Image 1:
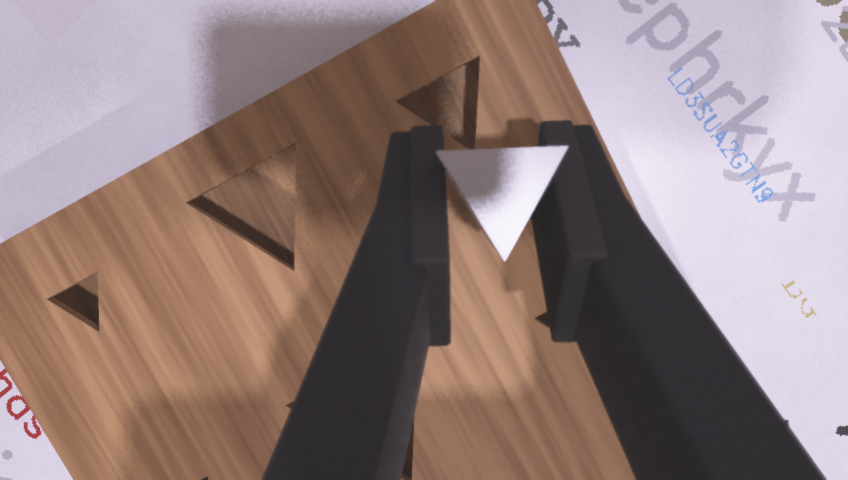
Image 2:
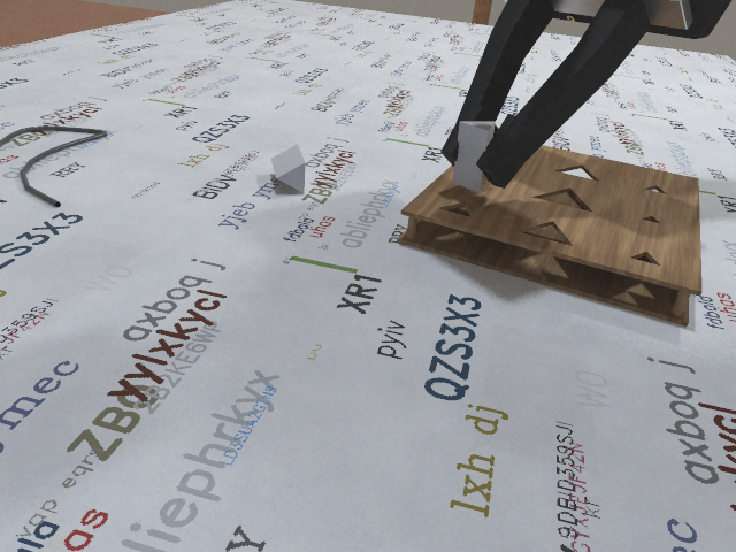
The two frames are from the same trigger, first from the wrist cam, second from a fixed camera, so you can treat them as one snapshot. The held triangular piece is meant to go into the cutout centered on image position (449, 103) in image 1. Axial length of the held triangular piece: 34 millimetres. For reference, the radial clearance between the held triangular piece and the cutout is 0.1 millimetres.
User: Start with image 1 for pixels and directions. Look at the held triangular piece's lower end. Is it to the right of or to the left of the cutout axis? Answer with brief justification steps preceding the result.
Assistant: Leading end at [485, 183], cutout at [449, 103]
Gap along the axis ≈ 7.9 mm
Pushed straight in, it lands at [484, 181]
Its miss has a component of 34.9 px to the right
Scale that way ≈ 4.62 px/mm
Offset = 34.9 / 4.62 = 7.6 mm
=> right

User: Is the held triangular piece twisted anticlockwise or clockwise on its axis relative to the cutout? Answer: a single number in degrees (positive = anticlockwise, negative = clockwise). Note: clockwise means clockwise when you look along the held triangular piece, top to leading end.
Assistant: -25

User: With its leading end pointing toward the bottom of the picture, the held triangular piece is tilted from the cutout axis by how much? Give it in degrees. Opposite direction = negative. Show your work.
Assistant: Leading end at [485, 183]
30 mm back along its center line: [500, 186]
If it were straight, that would be at [492, 192]
The difference has a component of 6.0 px toward the top of the picture
At about 6.26 px/mm, that's 6.0 / 6.26 = 1.0 mm
Its top leans asin(1.0 / 30) = 2° that way, so its leading end points toward the bottom of the picture
=> 2

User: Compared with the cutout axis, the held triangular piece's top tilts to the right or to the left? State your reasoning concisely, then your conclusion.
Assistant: Leading end at [485, 183]
30 mm back along its center line: [500, 186]
If it were straight, that would be at [492, 192]
The difference has a component of 7.4 px to the right
At about 6.28 px/mm, that's 7.4 / 6.28 = 1.2 mm
Its top leans asin(1.2 / 30) = 2° that way, so its leading end points to the left
=> right

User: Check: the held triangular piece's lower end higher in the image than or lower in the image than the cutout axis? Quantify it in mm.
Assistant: lower, 16.7 mm

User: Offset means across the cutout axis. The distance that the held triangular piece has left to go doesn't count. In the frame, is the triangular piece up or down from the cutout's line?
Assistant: It's down from the line in the frame.

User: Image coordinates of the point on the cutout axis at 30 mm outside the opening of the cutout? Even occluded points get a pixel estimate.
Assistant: [447, 90]

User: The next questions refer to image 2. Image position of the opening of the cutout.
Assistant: [458, 209]

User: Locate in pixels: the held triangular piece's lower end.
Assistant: [472, 185]

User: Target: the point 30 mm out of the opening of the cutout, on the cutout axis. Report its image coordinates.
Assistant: [468, 156]

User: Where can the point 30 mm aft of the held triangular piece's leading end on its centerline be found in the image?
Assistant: [479, 132]

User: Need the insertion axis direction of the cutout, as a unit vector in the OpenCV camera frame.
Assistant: [-0.08, 0.85, 0.51]

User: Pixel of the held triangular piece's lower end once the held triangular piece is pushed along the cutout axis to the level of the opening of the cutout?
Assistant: [470, 198]

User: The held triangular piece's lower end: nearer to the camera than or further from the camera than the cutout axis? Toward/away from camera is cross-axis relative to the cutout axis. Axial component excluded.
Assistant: further
